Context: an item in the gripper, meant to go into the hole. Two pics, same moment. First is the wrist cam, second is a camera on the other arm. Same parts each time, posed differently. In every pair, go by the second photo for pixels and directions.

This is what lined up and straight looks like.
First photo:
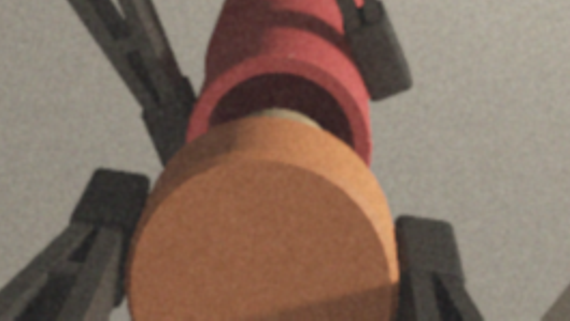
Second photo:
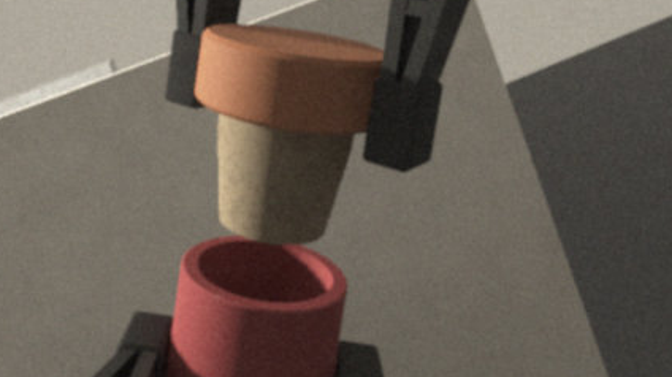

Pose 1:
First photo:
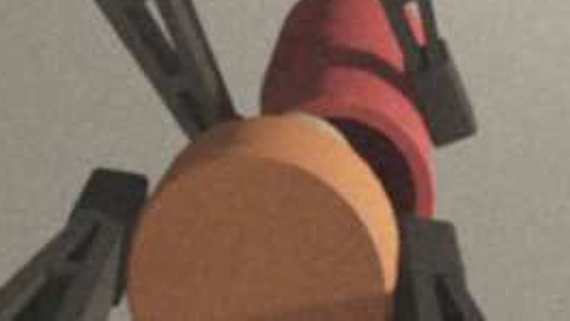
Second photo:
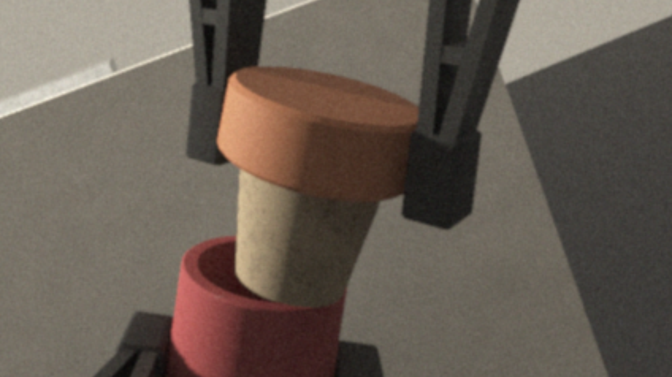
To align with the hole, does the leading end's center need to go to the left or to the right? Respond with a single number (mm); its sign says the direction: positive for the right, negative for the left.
-5.2

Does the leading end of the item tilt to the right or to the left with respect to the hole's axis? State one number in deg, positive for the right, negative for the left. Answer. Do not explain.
-3

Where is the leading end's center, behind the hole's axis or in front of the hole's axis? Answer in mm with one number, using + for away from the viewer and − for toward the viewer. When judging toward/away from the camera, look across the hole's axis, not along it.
-6.5

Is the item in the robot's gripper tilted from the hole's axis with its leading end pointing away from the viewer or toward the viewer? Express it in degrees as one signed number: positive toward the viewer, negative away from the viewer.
-2

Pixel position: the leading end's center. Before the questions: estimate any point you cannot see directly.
[290, 276]

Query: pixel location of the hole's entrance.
[265, 269]

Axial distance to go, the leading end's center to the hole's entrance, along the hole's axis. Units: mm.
2.2 mm
